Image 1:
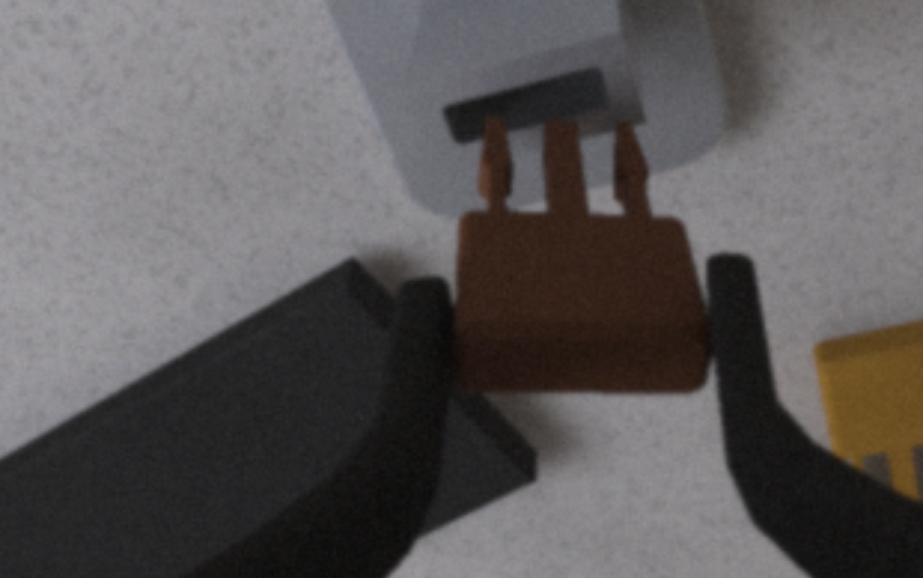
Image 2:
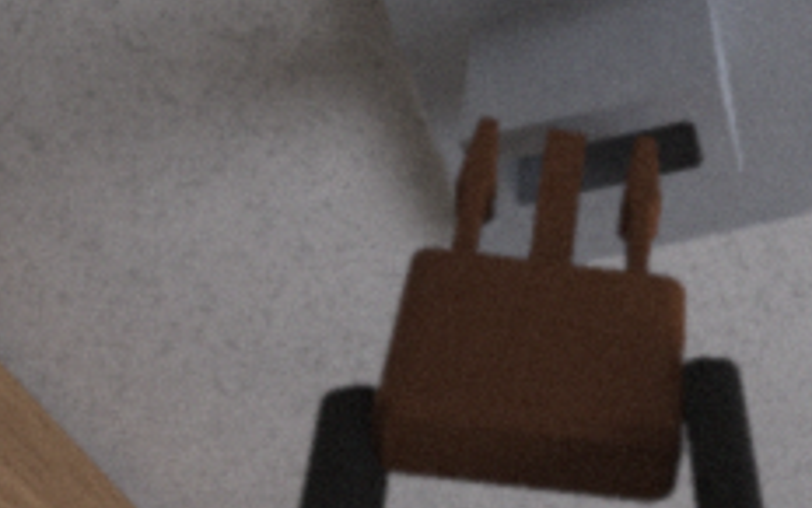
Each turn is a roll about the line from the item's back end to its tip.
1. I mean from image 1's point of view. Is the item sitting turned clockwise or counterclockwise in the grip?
clockwise
